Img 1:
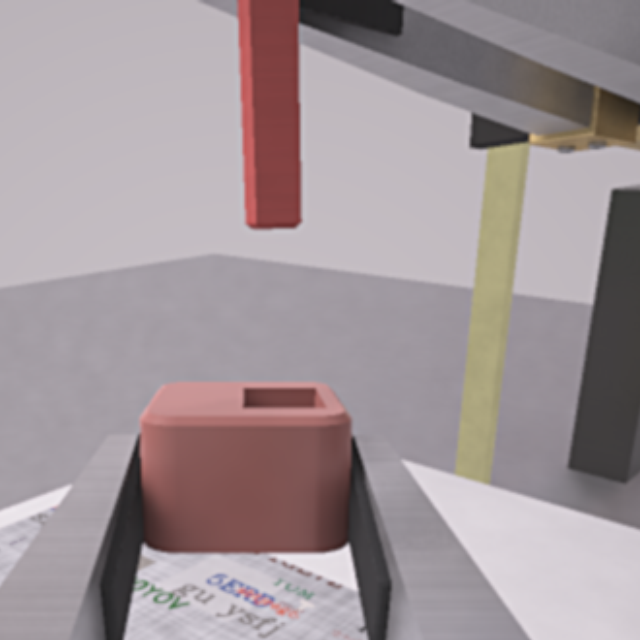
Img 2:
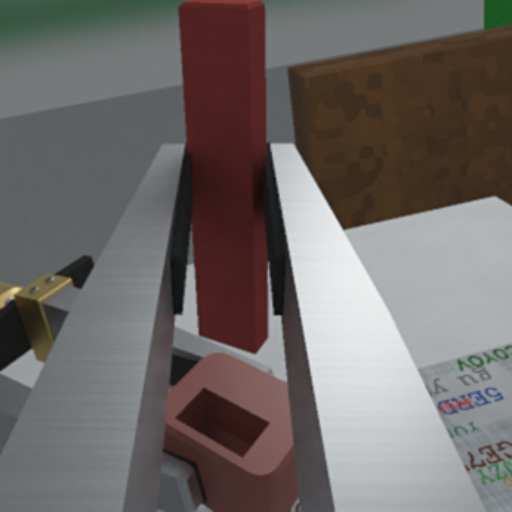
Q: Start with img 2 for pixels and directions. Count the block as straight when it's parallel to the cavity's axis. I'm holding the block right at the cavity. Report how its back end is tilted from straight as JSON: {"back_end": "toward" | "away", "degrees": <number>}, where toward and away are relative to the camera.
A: {"back_end": "away", "degrees": 3.4}
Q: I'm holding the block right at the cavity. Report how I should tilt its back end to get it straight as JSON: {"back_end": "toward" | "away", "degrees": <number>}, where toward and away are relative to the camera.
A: {"back_end": "toward", "degrees": 3.4}
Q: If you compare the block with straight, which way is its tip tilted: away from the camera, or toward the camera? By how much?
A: Toward the camera, 3.4 degrees
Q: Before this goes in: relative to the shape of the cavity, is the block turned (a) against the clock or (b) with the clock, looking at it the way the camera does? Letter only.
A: a
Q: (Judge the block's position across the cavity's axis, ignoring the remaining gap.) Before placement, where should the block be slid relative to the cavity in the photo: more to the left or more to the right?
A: It should be slid more to the left.
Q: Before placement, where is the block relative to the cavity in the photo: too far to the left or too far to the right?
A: It's too far to the right.
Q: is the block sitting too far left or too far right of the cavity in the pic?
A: too far right
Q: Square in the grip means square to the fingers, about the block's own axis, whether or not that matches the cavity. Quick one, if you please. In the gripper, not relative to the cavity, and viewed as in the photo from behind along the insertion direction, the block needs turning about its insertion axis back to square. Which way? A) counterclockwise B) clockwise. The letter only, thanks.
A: A
